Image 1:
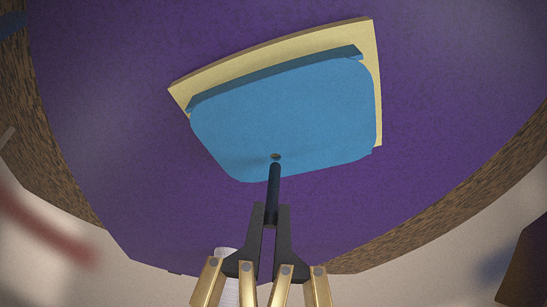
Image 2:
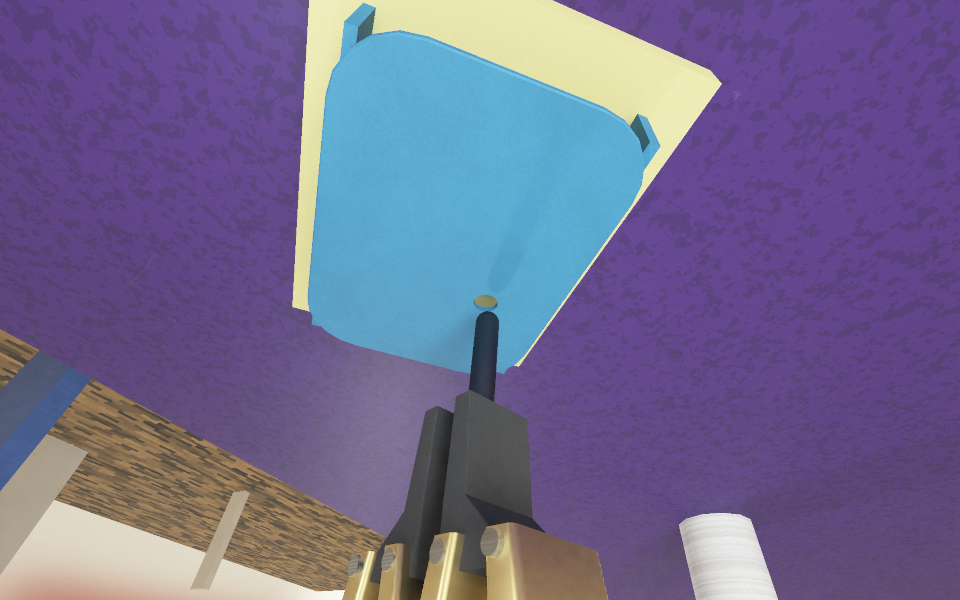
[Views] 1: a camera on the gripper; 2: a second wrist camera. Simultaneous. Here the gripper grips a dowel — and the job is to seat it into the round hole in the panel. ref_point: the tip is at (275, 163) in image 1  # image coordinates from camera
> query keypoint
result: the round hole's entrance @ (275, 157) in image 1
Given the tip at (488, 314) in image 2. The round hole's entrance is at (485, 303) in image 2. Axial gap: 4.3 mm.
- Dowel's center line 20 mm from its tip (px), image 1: (273, 188)
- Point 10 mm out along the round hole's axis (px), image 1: (275, 168)
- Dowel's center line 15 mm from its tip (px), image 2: (485, 351)
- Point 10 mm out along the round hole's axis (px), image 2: (483, 325)
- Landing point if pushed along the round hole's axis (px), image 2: (488, 304)
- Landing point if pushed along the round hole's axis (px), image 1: (275, 158)
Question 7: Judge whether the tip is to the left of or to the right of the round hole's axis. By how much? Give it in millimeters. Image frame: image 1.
Right, 0.3 mm
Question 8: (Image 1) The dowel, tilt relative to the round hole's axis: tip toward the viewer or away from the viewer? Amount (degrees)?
Toward, 2 deg
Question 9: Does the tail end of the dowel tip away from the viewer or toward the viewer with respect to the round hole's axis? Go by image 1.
Away
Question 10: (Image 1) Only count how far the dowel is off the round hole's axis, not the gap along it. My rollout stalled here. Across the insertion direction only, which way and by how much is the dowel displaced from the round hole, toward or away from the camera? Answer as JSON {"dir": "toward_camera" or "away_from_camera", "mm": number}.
{"dir": "away_from_camera", "mm": 1.2}
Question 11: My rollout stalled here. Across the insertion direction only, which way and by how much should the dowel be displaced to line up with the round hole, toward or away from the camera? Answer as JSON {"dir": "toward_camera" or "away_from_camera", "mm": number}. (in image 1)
{"dir": "toward_camera", "mm": 1.2}
